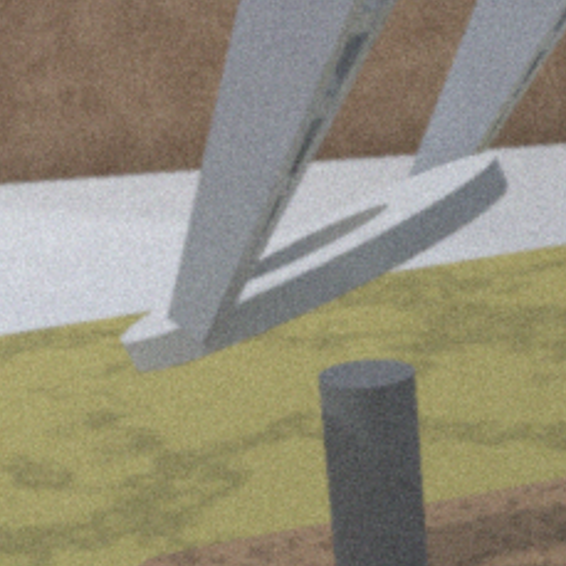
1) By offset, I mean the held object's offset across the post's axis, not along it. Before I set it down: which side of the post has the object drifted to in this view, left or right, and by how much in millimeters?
Left, 5.5 millimeters
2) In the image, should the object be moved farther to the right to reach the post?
Yes
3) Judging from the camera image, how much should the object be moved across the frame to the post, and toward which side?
5.5 mm toward the right
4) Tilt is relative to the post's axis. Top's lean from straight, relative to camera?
5.3° away from the camera.
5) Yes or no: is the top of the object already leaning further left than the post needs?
yes
